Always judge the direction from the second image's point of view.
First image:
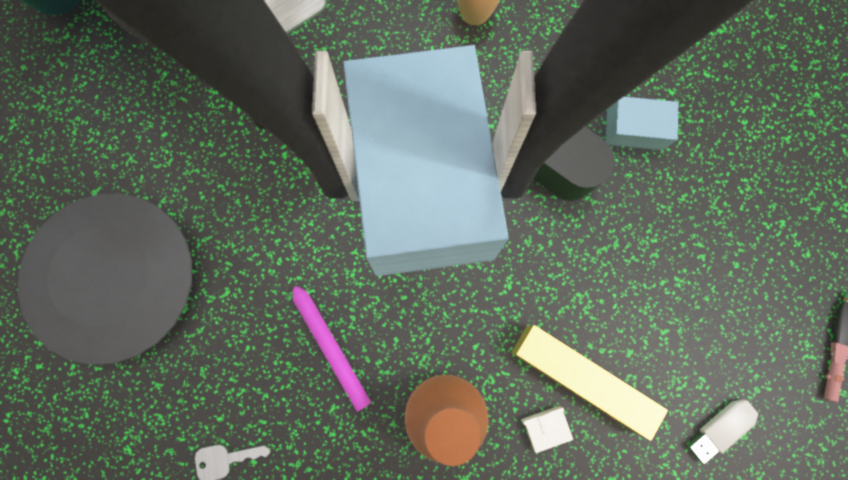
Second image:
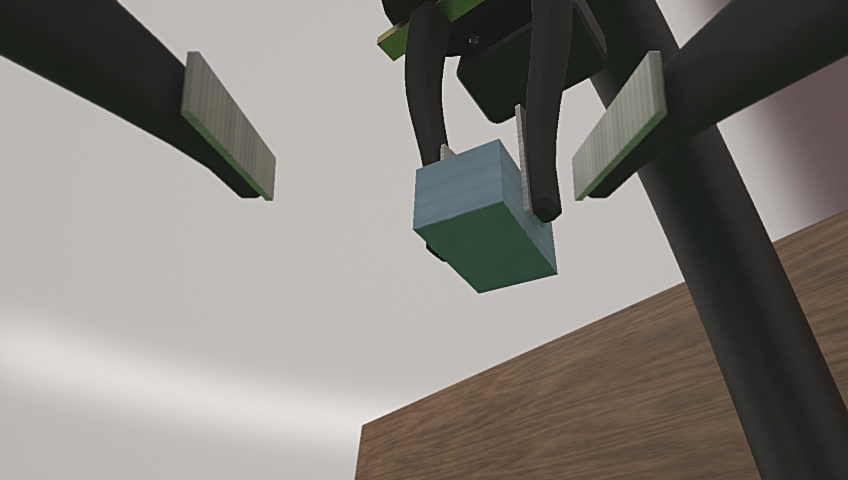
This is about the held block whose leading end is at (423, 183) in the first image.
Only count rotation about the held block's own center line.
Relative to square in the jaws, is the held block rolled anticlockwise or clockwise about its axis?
clockwise
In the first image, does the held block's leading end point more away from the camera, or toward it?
away
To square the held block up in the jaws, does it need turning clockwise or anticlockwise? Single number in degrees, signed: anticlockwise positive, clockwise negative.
+7.8
